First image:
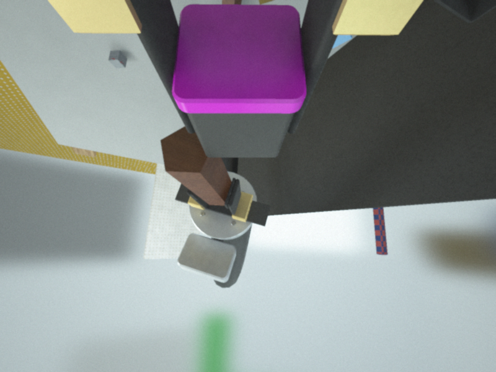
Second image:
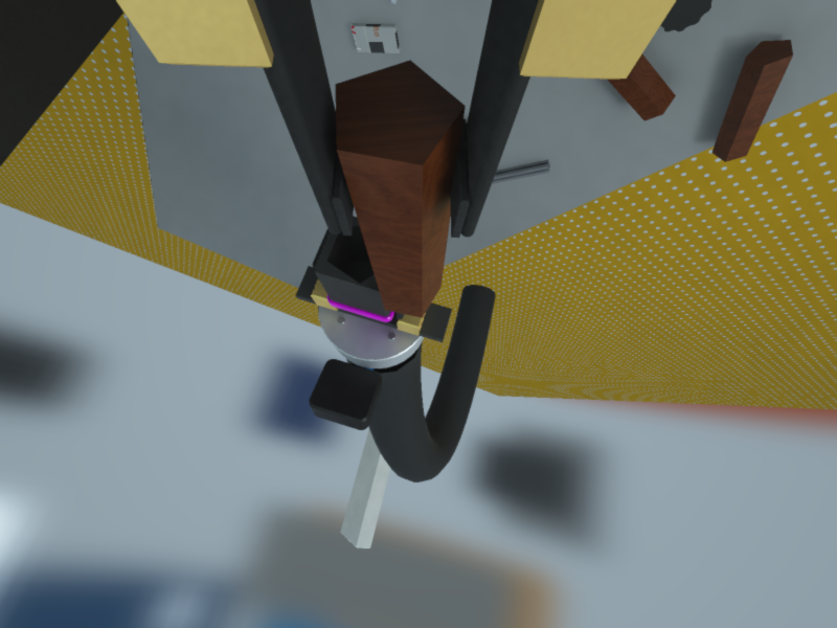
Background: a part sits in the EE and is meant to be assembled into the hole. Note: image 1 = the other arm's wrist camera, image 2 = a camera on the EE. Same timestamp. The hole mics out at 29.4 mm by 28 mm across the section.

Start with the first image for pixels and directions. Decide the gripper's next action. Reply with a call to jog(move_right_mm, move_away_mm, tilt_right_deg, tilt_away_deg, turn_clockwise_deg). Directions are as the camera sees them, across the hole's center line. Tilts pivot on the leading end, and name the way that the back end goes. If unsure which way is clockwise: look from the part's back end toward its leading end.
jog(28.2, 3.2, -3, 1, 22)

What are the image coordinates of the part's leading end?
(185, 149)

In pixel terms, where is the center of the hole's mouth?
(242, 126)

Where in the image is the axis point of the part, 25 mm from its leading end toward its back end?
(200, 167)

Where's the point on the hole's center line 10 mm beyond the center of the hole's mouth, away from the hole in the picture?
(242, 136)

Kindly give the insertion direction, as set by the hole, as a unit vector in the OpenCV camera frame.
[0.01, -0.26, -0.97]

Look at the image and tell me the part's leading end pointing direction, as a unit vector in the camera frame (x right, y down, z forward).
[-0.05, -0.25, -0.97]

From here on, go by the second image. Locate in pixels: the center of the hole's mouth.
(360, 251)

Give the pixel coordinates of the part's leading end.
(409, 290)

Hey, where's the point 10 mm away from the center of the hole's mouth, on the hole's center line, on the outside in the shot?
(358, 240)

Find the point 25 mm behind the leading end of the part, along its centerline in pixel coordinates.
(407, 264)

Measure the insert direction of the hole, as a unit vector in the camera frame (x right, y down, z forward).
[-0.04, 0.29, 0.96]

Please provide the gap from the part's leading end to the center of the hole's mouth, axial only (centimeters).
0.09 cm

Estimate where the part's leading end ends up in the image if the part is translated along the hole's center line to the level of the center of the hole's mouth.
(409, 290)

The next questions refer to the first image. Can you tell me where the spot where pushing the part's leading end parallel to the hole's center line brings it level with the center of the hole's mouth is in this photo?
(185, 148)

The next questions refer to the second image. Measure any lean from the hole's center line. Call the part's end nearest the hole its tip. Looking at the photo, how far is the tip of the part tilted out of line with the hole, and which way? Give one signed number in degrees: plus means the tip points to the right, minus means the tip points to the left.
3°

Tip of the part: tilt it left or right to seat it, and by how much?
Left by 3°
